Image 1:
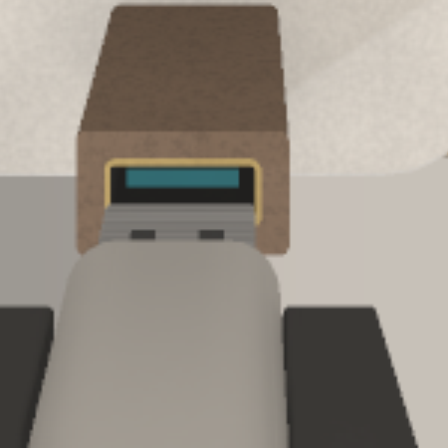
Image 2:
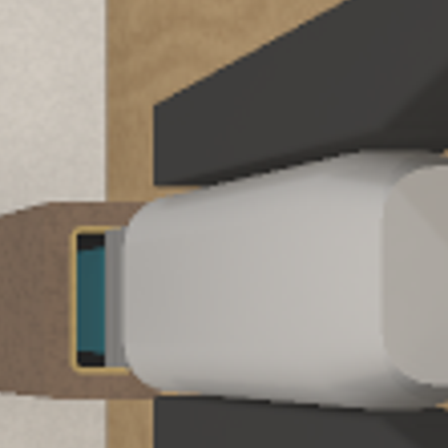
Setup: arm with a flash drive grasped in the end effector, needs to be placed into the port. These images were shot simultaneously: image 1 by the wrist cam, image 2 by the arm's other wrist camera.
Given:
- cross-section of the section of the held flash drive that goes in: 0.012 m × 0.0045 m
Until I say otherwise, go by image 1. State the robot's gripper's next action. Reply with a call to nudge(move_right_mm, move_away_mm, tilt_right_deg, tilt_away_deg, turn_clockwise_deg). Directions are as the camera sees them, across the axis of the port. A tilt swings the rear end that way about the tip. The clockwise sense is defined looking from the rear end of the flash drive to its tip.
nudge(-0.1, -0.1, 0, 0, 0)

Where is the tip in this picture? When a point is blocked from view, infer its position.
[180, 230]

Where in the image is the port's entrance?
[182, 193]

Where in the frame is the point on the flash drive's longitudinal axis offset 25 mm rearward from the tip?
[164, 415]

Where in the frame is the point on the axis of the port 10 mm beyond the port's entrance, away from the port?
[177, 249]

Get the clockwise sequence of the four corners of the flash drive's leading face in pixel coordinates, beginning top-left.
[105, 203], [254, 203], [254, 258], [105, 258]

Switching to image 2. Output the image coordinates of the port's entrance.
[102, 299]

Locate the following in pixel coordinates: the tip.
[128, 298]

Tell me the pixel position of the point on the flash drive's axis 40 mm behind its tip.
[383, 280]

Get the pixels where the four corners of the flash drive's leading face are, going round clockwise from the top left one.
[102, 229], [154, 229], [154, 367], [102, 367]

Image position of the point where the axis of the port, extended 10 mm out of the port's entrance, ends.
[146, 296]

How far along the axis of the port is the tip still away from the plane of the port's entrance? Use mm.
6.5 mm

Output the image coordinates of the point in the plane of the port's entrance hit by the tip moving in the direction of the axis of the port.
[101, 300]

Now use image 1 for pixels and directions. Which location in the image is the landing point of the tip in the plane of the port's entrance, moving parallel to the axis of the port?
[183, 195]

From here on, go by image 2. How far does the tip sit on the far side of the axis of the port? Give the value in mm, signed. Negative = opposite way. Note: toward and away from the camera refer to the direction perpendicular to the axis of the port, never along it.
-0.2
